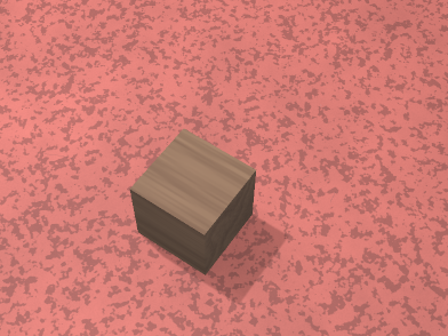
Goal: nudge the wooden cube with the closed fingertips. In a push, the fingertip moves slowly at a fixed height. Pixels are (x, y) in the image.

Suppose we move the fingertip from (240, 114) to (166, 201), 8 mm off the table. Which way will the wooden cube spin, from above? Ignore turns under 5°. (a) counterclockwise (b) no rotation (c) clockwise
a
